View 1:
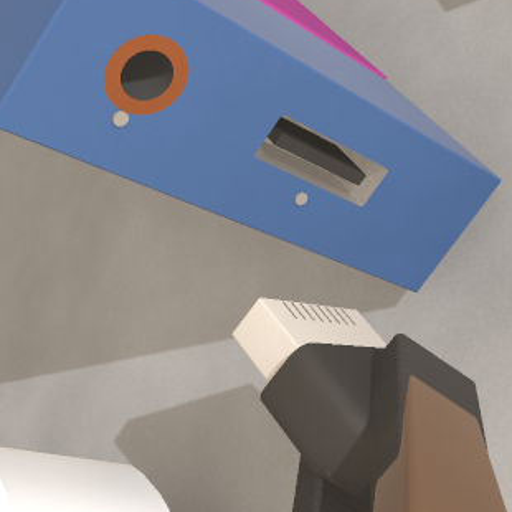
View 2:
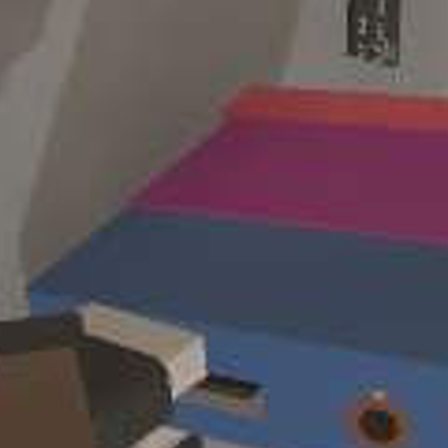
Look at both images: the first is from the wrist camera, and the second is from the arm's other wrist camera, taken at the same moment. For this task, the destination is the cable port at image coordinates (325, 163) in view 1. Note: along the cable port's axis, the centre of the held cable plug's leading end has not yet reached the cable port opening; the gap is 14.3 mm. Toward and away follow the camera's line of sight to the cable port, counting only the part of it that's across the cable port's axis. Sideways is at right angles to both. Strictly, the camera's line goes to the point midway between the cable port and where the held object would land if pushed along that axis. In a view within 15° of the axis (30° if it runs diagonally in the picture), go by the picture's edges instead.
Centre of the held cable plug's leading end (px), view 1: [297, 320]
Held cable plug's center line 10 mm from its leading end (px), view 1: [337, 369]
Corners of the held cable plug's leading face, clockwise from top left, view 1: [258, 296], [357, 309], [330, 342], [230, 334]
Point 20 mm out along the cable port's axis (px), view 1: [394, 236]
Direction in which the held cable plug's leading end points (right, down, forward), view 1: [-0.59, -0.65, 0.48]
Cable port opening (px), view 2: [200, 388]
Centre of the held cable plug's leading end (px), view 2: [147, 337]
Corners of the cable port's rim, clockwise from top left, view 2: [140, 358], [261, 384], [263, 418], [145, 391]
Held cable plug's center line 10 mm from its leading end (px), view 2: [103, 364]
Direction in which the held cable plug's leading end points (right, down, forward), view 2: [0.73, -0.34, 0.59]
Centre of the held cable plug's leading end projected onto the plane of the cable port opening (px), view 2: [189, 293]
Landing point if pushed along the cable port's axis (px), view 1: [255, 264]
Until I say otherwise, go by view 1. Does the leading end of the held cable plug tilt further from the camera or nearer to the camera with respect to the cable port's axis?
Nearer
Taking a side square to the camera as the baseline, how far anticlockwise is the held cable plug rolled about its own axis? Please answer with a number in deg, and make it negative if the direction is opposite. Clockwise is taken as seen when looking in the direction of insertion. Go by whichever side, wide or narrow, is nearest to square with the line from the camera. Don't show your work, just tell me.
+26
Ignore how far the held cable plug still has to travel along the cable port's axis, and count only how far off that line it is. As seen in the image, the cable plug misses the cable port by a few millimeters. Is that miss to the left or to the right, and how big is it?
To the left, 18.0 mm
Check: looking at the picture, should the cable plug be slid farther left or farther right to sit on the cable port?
Farther right
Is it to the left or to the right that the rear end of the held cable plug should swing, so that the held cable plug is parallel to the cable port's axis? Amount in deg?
Left, 1°
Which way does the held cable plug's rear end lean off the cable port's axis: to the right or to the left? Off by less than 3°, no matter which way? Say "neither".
neither
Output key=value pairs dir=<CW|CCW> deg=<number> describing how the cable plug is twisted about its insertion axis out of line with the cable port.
dir=CCW deg=2
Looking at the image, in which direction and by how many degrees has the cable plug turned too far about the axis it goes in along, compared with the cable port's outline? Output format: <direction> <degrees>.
counterclockwise 2
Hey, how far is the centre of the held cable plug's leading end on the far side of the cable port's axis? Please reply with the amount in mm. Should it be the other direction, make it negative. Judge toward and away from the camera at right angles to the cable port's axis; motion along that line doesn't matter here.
+6.9
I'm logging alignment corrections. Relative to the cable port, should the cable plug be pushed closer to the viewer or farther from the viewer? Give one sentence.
It should be pushed closer to the viewer.
